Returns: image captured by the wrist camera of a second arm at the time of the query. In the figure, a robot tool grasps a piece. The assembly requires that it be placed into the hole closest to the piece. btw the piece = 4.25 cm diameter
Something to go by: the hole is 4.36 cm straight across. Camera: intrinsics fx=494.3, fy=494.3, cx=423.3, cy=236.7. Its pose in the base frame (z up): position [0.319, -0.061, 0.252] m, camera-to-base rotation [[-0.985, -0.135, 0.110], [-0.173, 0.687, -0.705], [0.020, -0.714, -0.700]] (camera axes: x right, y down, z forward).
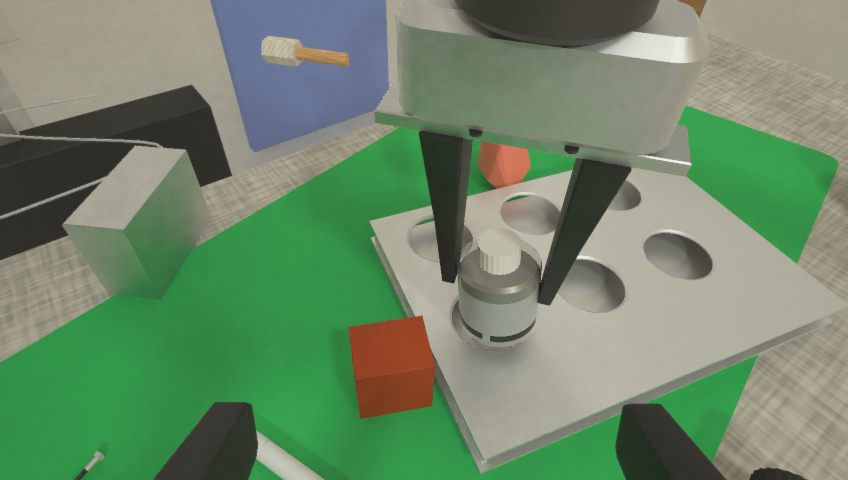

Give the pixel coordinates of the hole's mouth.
(489, 316)
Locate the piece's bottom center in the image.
(497, 318)
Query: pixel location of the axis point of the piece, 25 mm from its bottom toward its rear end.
(498, 288)
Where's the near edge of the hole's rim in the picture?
(482, 347)
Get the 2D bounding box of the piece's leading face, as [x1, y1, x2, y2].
[463, 293, 532, 347]
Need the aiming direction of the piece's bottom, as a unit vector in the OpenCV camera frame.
[0.08, 0.75, 0.66]
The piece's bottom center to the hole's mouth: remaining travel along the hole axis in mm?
7 mm
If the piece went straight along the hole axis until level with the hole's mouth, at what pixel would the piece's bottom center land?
(496, 326)
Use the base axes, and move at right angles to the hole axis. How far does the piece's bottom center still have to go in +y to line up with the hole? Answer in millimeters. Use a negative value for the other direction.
-6
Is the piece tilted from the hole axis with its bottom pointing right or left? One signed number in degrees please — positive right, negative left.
6.6
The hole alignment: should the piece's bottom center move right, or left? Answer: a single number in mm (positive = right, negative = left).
-5
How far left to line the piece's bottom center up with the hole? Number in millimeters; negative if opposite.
5
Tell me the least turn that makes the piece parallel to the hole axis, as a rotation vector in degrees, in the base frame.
[-2, -6, 0]
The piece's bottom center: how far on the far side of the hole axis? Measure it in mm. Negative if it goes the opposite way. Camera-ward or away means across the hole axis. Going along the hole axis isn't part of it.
-6
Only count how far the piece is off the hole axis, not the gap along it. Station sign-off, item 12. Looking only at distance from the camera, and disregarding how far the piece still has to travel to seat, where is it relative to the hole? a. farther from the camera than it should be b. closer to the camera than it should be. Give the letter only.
b
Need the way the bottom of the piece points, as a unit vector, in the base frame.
[-0.11, 0.04, -0.99]
